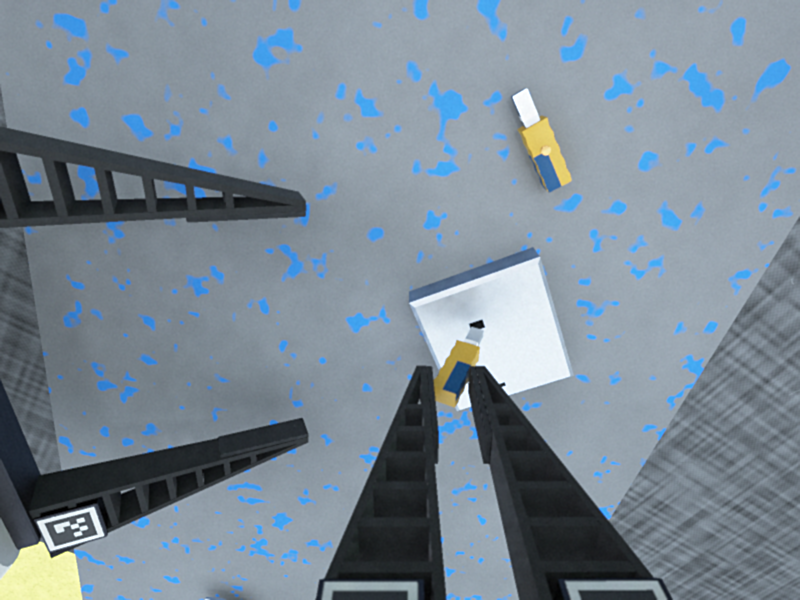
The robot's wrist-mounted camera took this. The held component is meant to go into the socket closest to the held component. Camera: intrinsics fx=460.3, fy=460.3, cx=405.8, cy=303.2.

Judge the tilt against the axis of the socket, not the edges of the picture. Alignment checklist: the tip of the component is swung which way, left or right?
right
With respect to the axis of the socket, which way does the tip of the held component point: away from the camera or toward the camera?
Toward
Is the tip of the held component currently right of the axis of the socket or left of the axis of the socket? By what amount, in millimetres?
Left, 0.4 mm
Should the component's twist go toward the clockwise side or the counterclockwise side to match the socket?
counterclockwise
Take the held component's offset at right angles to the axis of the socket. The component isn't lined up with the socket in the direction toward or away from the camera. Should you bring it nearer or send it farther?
Farther
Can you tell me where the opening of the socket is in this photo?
(477, 325)
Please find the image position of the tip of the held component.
(477, 331)
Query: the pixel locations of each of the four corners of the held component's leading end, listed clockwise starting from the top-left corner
(471, 326), (484, 330), (483, 336), (470, 333)
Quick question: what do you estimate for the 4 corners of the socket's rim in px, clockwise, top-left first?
(468, 323), (482, 319), (485, 327), (471, 332)
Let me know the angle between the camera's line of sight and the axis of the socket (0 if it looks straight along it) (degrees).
30.8°
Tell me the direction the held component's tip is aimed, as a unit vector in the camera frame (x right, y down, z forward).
[0.43, -0.57, 0.70]
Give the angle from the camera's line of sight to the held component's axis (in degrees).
44.1°
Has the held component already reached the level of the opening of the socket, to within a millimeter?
No
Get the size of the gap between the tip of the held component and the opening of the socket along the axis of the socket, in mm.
5.9 mm
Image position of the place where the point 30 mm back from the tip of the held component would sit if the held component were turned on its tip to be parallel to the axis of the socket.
(491, 385)
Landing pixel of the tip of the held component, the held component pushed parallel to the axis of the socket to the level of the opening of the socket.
(475, 323)
